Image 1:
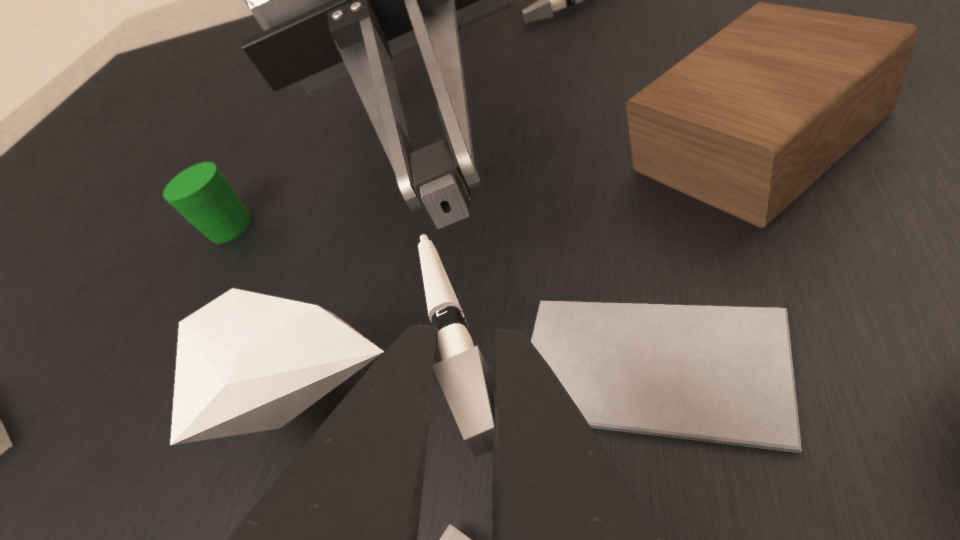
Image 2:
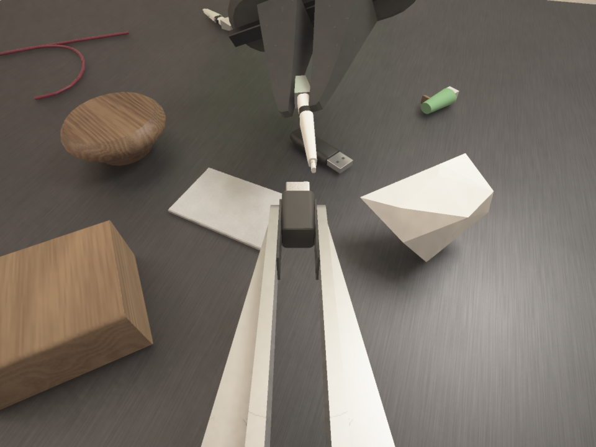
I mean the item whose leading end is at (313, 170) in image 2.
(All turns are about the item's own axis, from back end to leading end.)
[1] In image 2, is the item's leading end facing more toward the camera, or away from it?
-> toward
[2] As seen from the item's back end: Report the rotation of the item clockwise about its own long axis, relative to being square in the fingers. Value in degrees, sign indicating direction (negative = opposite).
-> -23
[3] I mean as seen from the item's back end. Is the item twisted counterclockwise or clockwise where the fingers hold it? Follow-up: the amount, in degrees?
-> 23° counterclockwise
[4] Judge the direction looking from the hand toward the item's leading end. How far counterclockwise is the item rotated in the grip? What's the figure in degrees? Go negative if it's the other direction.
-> 23
